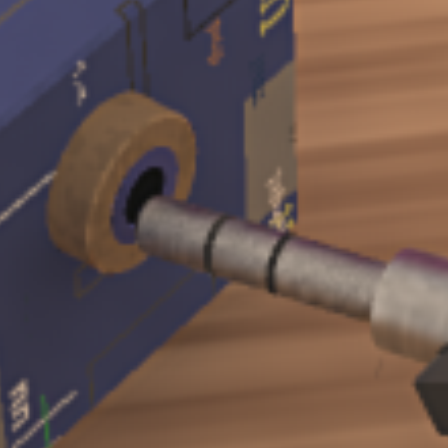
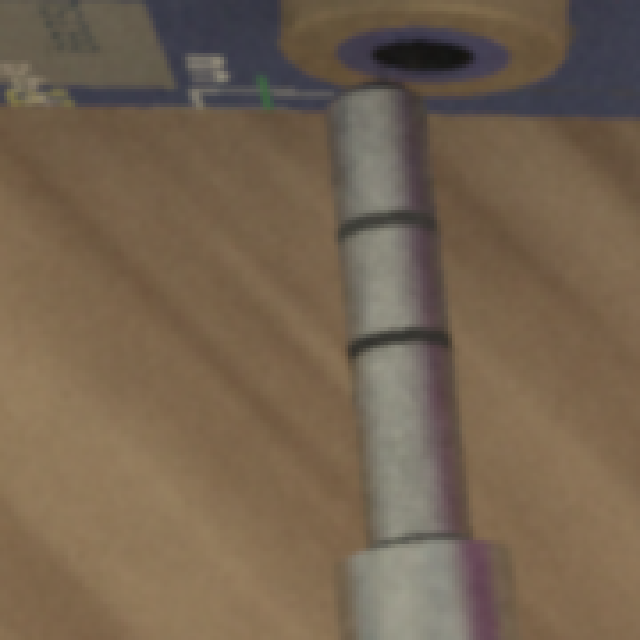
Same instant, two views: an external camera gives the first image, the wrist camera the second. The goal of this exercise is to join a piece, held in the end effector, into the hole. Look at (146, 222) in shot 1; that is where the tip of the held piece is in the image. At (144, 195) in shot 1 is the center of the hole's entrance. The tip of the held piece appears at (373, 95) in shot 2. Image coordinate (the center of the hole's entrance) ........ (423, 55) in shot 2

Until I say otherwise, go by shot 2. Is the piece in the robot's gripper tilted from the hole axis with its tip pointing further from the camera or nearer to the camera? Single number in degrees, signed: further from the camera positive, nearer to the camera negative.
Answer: 6
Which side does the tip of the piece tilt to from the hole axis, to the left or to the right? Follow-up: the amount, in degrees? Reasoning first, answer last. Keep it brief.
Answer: Tip at (373, 95)
30 mm back along its center line: (421, 561)
If it were straight, that would be at (357, 572)
The difference has a component of 63.5 px to the right
At about 16.75 px/mm, that's 63.5 / 16.75 = 3.8 mm
Its rear end leans asin(3.8 / 30) = 7° that way, so its tip points to the left
=> Left, 7°
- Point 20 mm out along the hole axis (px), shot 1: (295, 275)
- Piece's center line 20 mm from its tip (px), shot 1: (311, 272)
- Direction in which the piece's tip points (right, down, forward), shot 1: [-0.84, -0.34, 0.43]
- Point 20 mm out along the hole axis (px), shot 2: (414, 366)
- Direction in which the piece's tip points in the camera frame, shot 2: [-0.10, -0.95, 0.30]
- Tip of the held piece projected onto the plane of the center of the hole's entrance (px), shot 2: (375, 54)
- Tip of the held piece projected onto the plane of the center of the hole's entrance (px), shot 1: (126, 211)
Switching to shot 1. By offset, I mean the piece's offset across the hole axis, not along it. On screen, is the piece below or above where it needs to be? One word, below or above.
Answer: below
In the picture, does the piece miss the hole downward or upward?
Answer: It misses downward in the picture.
